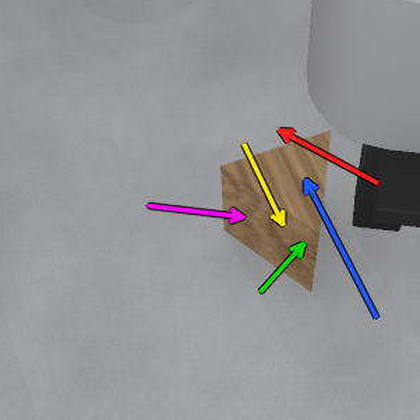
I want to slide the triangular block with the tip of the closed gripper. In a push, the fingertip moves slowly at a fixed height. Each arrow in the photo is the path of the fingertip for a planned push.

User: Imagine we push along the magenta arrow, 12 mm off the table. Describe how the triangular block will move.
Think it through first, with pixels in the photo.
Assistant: The push goes from (148, 205) to (242, 216).
In the photo, it goes mostly right.
The center of mass is at (287, 209). Projected to the push's height, it's at (286, 222).
The push's line passes through the center of mass.
Pushing right, through the center of mass, slides it with almost no turn.
Answer: It slides along with almost no turn.
